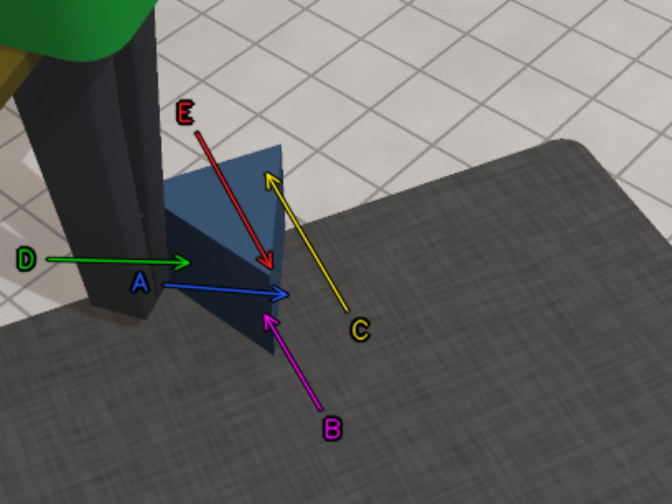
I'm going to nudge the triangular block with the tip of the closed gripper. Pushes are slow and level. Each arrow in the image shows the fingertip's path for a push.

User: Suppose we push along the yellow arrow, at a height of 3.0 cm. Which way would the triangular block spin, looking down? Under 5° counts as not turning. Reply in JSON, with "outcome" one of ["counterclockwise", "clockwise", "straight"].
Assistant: {"outcome": "counterclockwise"}
